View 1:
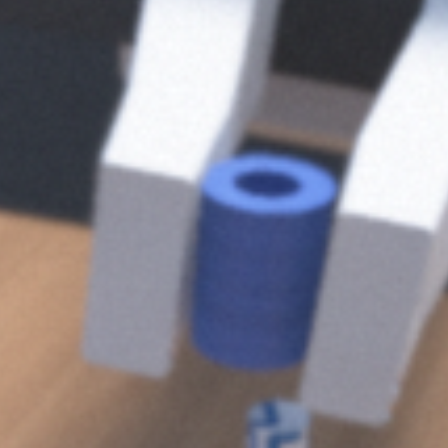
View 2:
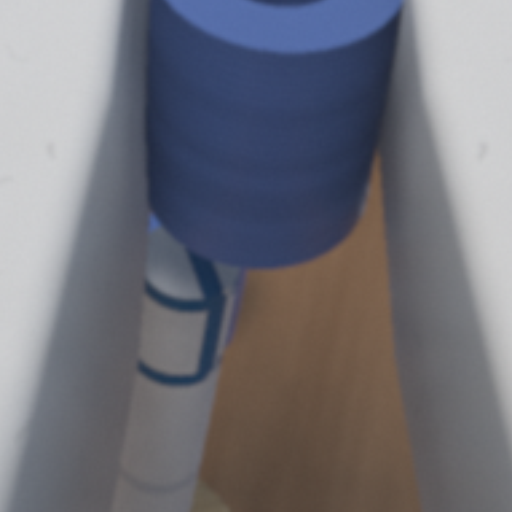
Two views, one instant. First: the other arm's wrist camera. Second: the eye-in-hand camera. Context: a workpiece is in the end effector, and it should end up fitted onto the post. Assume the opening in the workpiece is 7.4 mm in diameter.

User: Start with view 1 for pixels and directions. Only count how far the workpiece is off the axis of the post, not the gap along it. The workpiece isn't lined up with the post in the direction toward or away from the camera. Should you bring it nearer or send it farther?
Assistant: Nearer

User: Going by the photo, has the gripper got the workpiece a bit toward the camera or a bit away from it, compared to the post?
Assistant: A bit away from the camera, 1.3 mm.

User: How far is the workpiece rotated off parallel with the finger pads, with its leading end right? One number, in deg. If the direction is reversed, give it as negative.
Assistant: +4.6

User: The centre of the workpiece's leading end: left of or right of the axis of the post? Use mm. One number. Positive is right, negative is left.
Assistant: -3.1

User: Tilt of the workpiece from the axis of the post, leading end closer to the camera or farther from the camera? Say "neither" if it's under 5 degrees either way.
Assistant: neither

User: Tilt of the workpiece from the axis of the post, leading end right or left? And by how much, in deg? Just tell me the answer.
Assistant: Left, 3.6 degrees
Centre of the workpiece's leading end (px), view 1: (253, 340)
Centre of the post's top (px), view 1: (278, 416)
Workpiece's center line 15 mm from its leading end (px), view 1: (264, 216)
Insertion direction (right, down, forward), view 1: [0.02, 0.80, 0.60]
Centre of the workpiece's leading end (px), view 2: (255, 183)
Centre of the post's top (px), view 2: (189, 259)
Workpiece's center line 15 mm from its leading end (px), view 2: (275, 10)
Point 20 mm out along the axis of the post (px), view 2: (224, 45)
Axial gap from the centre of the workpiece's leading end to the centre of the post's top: 9.3 mm
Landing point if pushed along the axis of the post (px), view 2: (237, 273)
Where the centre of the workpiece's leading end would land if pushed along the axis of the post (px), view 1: (251, 410)

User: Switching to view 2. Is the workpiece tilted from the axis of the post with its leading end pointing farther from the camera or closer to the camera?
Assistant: Farther
